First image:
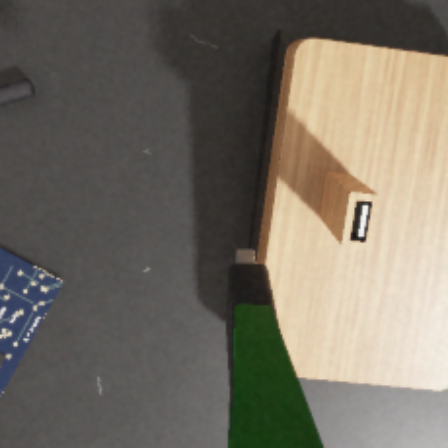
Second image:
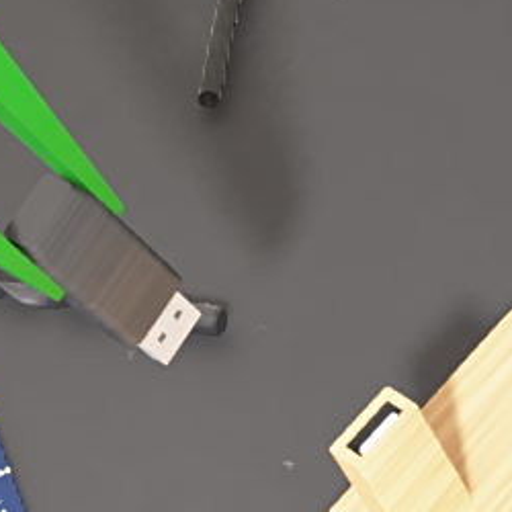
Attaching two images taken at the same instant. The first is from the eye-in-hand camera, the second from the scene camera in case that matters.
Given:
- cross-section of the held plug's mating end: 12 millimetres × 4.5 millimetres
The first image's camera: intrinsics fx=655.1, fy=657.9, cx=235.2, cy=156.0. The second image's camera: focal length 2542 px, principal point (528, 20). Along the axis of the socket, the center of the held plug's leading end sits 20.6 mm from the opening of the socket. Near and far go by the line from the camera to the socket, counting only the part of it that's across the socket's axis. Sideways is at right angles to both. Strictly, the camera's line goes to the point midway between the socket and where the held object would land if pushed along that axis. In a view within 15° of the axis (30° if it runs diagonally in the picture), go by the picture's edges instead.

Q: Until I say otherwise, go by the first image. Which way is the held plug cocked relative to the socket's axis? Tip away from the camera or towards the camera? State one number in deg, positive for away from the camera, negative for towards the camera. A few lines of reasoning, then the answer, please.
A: Tip at (243, 270)
10 mm back along its center line: (246, 289)
If it were straight, that would be at (246, 283)
The difference has a component of 4.9 px away from the camera
At about 3.89 px/mm, that's 4.9 / 3.89 = 1.3 mm
Its back end leans asin(1.3 / 10) = 7° that way, so its tip points towards the camera
So: -7

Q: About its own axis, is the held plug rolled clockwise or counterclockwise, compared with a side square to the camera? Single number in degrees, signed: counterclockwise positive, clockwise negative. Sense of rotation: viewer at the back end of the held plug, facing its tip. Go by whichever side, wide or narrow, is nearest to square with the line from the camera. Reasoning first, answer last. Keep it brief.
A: Across its tip, its midline runs from (235, 269) to (252, 270)
Square to the camera, that would run from (235, 271) to (252, 268)
So it's rolled about 10° clockwise
So: -10

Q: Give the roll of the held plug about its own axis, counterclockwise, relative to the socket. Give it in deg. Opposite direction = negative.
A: +5

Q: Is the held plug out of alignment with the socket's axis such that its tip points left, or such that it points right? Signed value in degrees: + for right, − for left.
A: +6

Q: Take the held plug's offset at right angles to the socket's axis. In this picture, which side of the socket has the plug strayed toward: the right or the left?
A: It has strayed toward the left.
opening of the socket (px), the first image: (361, 221)
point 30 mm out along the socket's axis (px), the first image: (391, 251)
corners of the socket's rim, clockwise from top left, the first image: (356, 199), (372, 201), (365, 242), (349, 240)
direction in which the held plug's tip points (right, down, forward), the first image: [-0.05, -0.31, 0.95]
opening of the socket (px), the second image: (374, 428)
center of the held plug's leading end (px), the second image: (176, 335)
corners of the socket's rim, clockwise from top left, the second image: (387, 399), (404, 410), (361, 457), (344, 446)
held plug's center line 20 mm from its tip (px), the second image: (123, 287)
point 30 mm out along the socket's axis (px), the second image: (318, 338)
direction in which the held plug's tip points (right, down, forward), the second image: [0.40, 0.54, 0.74]
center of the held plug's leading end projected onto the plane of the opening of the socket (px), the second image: (217, 394)
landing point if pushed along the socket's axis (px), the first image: (238, 247)

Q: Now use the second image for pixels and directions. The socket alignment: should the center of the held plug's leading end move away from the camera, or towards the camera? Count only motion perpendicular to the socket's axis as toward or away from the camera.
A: towards

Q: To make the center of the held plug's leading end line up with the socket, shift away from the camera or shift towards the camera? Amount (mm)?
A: 29.9 mm towards
